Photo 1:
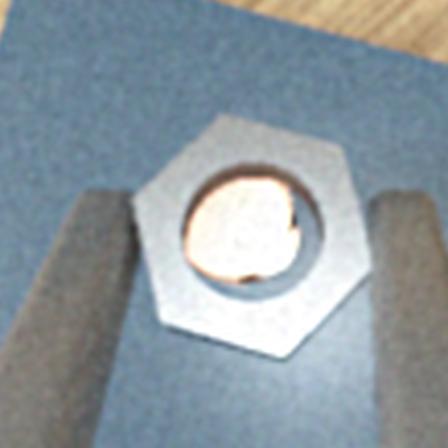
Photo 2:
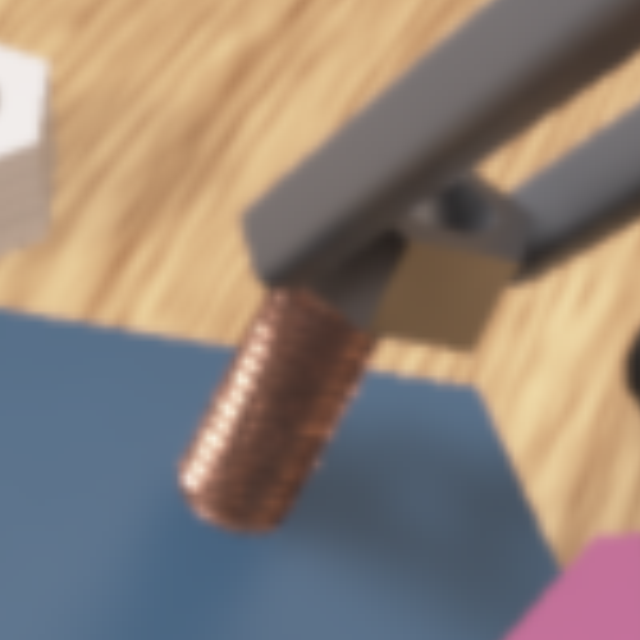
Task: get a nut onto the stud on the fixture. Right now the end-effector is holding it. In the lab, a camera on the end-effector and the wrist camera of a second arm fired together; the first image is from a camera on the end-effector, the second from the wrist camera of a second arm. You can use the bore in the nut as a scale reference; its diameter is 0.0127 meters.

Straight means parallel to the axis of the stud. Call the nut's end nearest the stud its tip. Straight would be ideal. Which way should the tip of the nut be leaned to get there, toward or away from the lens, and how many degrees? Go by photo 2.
Away from the lens, 4°
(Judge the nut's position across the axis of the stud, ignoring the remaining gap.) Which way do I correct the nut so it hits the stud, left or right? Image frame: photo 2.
left
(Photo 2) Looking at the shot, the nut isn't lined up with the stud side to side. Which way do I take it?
Left
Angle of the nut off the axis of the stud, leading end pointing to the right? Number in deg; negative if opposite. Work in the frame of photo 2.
3
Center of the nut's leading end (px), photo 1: (254, 246)
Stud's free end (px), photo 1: (230, 217)
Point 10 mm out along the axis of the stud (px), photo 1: (224, 211)
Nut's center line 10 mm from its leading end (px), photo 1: (253, 232)
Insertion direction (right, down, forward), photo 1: [-0.01, 0.14, 0.99]
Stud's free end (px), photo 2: (344, 277)
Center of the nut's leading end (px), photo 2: (385, 285)
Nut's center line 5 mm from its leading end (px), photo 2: (407, 240)
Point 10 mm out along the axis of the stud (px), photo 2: (390, 192)
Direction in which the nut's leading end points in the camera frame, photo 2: [-0.42, 0.78, 0.47]
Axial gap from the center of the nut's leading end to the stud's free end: 1.4 mm
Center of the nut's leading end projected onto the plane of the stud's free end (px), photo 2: (379, 297)
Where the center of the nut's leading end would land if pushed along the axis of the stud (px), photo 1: (255, 247)
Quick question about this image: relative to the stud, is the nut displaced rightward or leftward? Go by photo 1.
It's displaced rightward.
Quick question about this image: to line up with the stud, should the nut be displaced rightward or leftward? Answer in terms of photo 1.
It should be displaced leftward.
